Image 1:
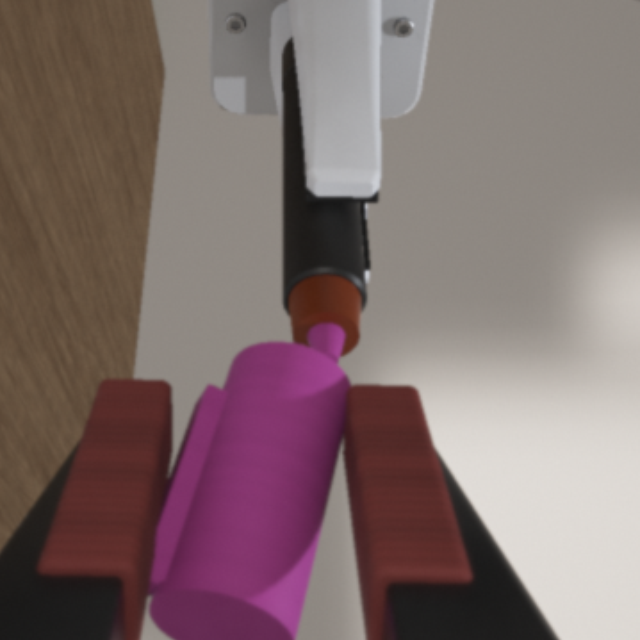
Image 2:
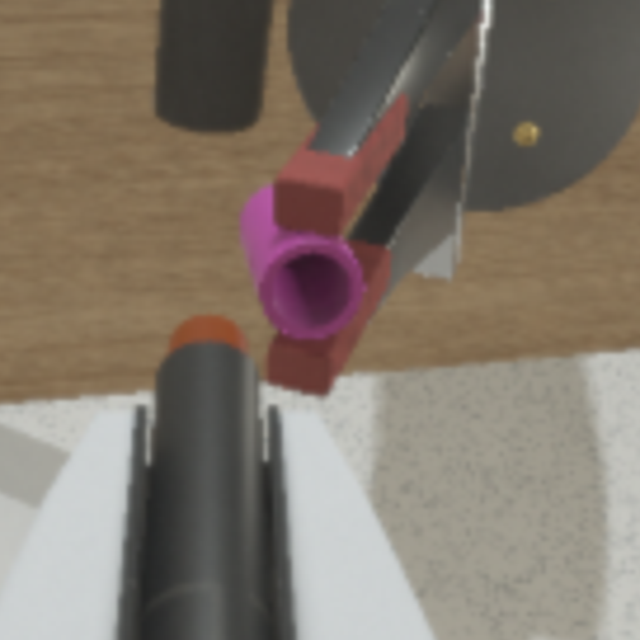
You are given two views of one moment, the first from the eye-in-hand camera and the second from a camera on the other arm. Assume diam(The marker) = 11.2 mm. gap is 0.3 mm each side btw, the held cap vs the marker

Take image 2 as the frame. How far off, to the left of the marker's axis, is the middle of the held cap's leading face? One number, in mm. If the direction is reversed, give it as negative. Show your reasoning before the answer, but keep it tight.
Leading end at (311, 291), marker at (208, 325)
Gap along the axis ≈ 18.3 mm
Pushed straight on, it lands at (320, 362)
Its miss has a component of 110.1 px right
Scale that way ≈ 7.48 px/mm
Offset = 110.1 / 7.48 = 14.7 mm
Answer: -14.7

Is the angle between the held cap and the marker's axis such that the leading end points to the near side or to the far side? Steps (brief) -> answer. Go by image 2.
Leading end at (311, 291)
30 mm back along its center line: (286, 232)
If it were straight, that would be at (300, 195)
The difference has a component of 33.8 px to the far side
At about 5.28 px/mm, that's 33.8 / 5.28 = 6.4 mm
Its tail end leans asin(6.4 / 30) = 12° that way, so its leading end points to the near side
Answer: near side

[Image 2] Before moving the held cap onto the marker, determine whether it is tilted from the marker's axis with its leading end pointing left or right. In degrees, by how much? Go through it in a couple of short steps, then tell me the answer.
Leading end at (311, 291)
30 mm back along its center line: (286, 232)
If it were straight, that would be at (300, 195)
The difference has a component of 15.7 px left
At about 5.98 px/mm, that's 15.7 / 5.98 = 2.6 mm
Its tail end leans asin(2.6 / 30) = 5° that way, so its leading end points right
Answer: 5° right

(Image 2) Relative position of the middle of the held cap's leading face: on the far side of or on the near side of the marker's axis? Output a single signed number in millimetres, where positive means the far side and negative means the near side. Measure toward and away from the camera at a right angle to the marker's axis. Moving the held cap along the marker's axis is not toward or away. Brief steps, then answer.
Image 2: leading end at (311, 291), marker at (208, 325)
Image 1: leading end at (291, 382), marker at (327, 360)
Let g be the gap along the axis, d the offset away from image 2's camera, and s the offset to the right in image 2
s ≈ 14.7 mm
In image 2 it looks 5.2 mm out along the axis: 0.55 g - 0.83 d + 0.07 s = 5.2
In image 1 it looks -4.5 mm across the axis (right is positive): -0.99 d + 0.17 s = -4.5
Solving: g = 18.3 mm, d = 7.1 mm
Answer: 7.1
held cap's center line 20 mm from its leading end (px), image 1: (252, 519)
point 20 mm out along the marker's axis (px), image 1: (331, 470)
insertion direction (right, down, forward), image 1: [0.01, -0.70, 0.71]
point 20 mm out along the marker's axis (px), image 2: (208, 249)
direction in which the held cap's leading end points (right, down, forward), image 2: [0.08, 0.38, -0.92]
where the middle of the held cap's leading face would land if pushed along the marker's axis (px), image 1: (290, 282)
